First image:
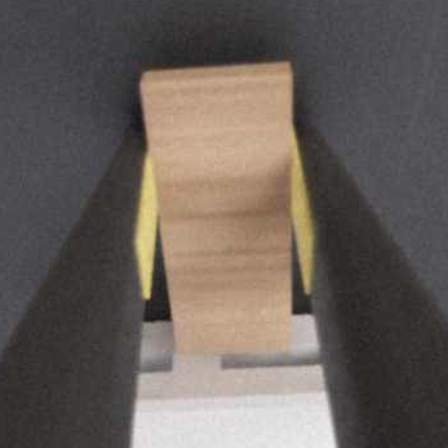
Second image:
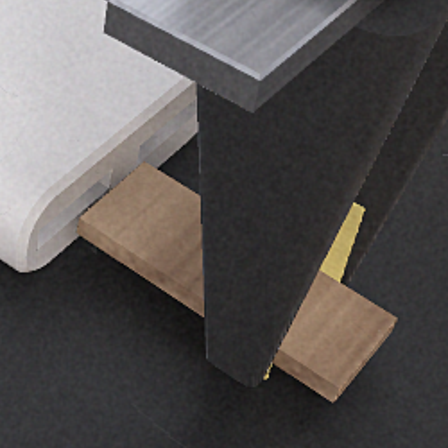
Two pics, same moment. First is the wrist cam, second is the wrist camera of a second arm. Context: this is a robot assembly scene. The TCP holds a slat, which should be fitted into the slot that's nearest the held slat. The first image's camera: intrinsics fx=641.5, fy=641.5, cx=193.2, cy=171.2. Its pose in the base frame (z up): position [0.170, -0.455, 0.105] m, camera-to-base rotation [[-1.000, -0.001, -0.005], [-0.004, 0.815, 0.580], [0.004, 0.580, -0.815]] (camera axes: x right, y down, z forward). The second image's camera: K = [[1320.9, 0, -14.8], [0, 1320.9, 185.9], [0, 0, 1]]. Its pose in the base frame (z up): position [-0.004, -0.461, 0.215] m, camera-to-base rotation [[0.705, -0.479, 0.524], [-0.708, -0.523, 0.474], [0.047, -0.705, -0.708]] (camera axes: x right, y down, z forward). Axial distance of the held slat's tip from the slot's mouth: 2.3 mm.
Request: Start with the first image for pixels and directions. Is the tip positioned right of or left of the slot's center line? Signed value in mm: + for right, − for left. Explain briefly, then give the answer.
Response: Tip at (233, 345), slot at (279, 355)
Gap along the axis ≈ 2.3 mm
Pushed straight in, it lands at (234, 352)
Its miss has a component of 45.0 px left
Scale that way ≈ 4.77 px/mm
Offset = 45.0 / 4.77 = 9.4 mm
Answer: -9.4
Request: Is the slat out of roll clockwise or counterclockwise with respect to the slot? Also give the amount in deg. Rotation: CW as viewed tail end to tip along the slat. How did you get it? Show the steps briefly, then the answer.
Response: Across its tip, its midline runs from (178, 347) to (289, 342)
Matched to the slot, that would run from (178, 348) to (289, 341)
So it's rolled about 1° clockwise
Answer: Clockwise, 1 degree
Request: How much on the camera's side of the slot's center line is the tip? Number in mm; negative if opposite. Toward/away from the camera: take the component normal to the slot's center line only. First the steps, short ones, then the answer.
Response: The first image: tip at (233, 345), slot at (279, 355)
The second image: tip at (110, 195), slot at (75, 208)
Let g be the gap along the axis, d the offset away from the first image's camera, and s the offset to the right in the first image
s ≈ -9.4 mm
In the first image it looks 1.7 mm out along the axis: 0.62 g + 0.78 d + 0.04 s = 1.7
In the second image it looks 4.8 mm out along the axis: 0.93 g + 0.27 d - 0.26 s = 4.8
Solving: g = 2.3 mm, d = 0.8 mm
Answer: -0.8
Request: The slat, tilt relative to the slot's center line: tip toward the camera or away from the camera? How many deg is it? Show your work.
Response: If it were straight, the slat would be seen about 39° from end-on
It's seen about 42° from end-on
Its tail end leans 42 - 39 = 3° away from the camera, so its tip points toward the camera
Answer: Toward, 3 degrees
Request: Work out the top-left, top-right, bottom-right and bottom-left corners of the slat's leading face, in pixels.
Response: (178, 338), (288, 334), (291, 351), (177, 356)
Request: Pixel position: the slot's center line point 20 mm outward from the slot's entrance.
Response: (280, 288)
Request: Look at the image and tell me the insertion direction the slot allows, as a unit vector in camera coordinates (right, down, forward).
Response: [0.07, 0.81, 0.58]
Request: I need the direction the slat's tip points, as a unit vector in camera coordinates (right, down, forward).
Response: [0.08, 0.83, 0.54]
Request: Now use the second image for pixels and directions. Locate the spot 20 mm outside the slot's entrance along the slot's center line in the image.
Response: (152, 257)
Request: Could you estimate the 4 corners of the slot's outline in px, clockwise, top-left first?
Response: (39, 230), (112, 169), (109, 188), (37, 249)
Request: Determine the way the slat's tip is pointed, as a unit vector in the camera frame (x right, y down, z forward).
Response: [-0.76, -0.51, 0.40]
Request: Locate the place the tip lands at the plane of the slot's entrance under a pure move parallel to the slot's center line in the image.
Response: (101, 190)
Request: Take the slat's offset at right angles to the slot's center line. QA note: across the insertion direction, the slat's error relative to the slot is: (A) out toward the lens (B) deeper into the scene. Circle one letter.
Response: B
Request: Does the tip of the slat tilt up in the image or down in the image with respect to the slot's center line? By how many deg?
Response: Up, 1 degree
